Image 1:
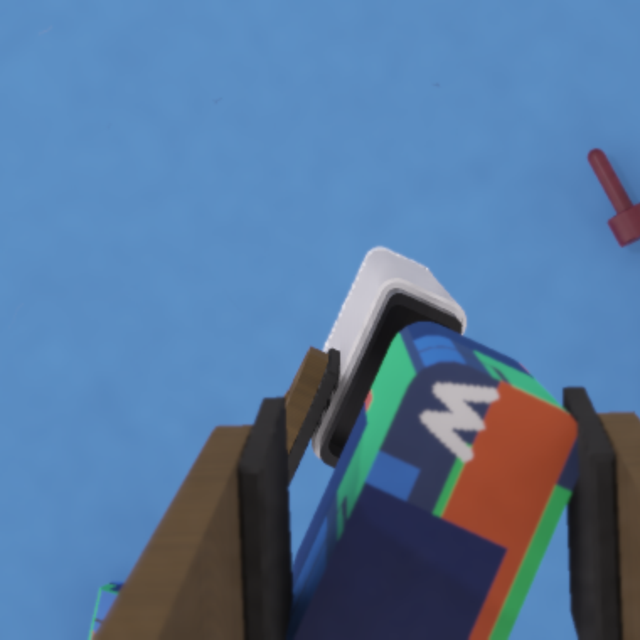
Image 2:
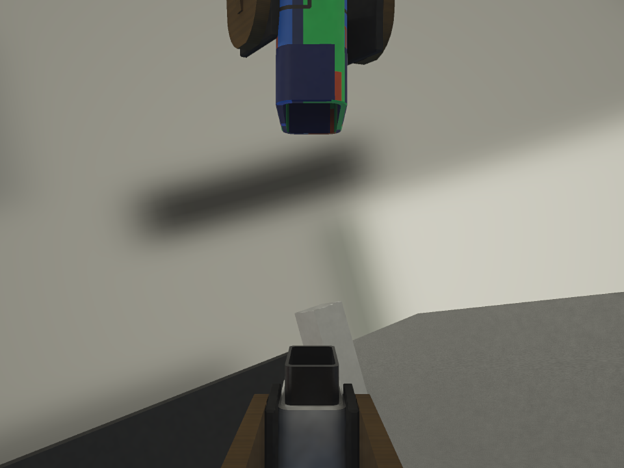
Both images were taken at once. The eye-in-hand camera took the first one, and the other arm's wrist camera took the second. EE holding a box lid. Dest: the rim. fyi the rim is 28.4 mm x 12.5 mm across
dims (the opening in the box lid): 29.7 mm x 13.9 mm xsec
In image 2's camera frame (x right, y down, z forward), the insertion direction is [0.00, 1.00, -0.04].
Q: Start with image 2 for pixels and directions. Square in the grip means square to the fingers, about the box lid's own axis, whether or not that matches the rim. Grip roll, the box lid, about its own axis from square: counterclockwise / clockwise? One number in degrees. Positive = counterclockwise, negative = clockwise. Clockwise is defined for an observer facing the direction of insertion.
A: -27
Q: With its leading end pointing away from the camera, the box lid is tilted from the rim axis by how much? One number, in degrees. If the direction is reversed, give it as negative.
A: 0
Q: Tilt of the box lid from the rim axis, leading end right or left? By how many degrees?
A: 0°
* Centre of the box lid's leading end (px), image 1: [414, 479]
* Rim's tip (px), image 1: [391, 390]
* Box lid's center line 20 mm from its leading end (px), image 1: [426, 526]
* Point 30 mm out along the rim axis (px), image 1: [401, 428]
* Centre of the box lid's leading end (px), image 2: [311, 119]
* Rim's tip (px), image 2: [311, 354]
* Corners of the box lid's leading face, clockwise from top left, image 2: [274, 101], [348, 101], [340, 134], [282, 134]
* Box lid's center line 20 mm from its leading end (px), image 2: [311, 44]
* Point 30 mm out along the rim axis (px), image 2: [311, 236]
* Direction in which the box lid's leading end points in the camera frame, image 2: [0.00, 1.00, -0.04]
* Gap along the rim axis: 60.3 mm
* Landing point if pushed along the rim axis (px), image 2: [311, 354]
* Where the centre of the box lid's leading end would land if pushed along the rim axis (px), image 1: [391, 389]
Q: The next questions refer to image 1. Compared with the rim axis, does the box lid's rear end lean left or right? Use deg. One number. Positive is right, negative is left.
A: 0
